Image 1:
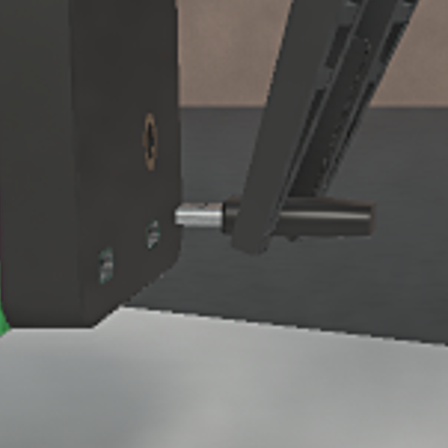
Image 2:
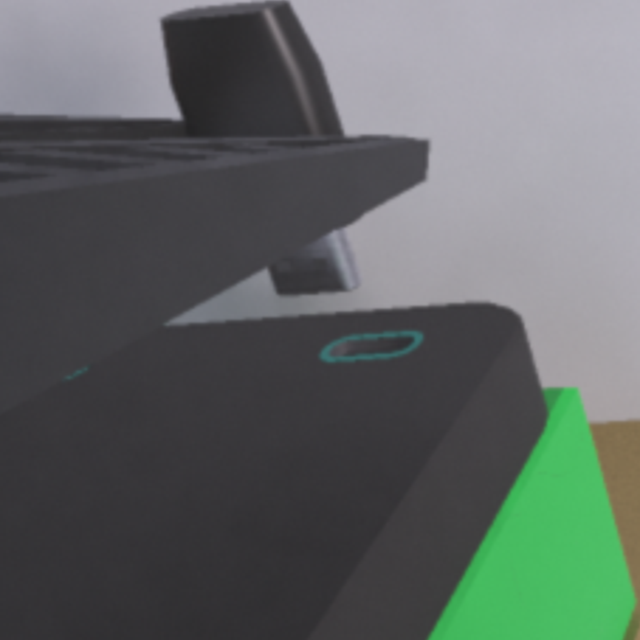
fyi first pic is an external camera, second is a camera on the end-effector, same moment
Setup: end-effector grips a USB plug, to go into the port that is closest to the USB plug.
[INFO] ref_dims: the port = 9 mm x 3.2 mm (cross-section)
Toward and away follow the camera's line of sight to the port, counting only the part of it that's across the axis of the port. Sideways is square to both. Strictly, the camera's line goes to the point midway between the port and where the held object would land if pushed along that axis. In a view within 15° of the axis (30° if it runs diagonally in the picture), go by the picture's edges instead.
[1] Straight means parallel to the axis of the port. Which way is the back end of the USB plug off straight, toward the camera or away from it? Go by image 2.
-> Away from the camera, by 2°.

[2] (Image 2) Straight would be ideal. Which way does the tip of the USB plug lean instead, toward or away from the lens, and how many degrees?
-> Toward the lens, 2°

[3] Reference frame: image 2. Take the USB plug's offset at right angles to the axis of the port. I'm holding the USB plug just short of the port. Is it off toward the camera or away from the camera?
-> It's off toward the camera.

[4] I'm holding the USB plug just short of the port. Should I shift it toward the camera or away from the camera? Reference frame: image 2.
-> I should shift it away from the camera.

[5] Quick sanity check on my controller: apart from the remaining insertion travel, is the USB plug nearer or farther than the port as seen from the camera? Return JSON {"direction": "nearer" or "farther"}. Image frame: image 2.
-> {"direction": "nearer"}

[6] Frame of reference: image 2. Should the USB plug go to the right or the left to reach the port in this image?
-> The right
